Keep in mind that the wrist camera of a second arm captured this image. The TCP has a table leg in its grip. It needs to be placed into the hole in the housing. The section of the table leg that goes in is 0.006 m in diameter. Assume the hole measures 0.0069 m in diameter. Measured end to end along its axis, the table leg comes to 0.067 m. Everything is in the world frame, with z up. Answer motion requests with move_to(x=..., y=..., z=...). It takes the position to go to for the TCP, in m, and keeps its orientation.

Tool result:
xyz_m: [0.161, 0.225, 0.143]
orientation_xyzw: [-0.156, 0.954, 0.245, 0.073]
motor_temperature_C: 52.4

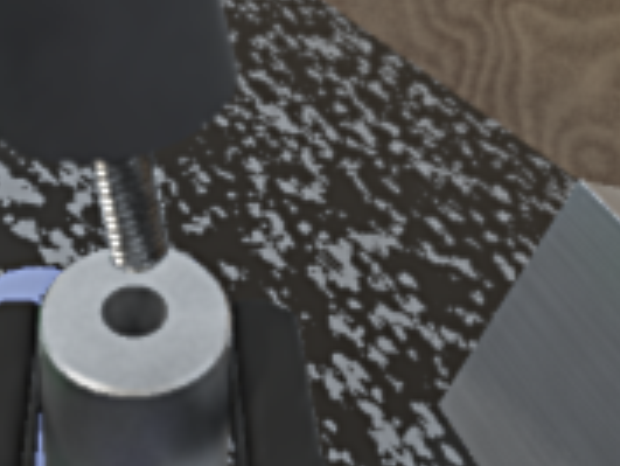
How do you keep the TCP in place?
move_to(x=0.161, y=0.225, z=0.143)
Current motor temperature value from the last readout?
52.4 C
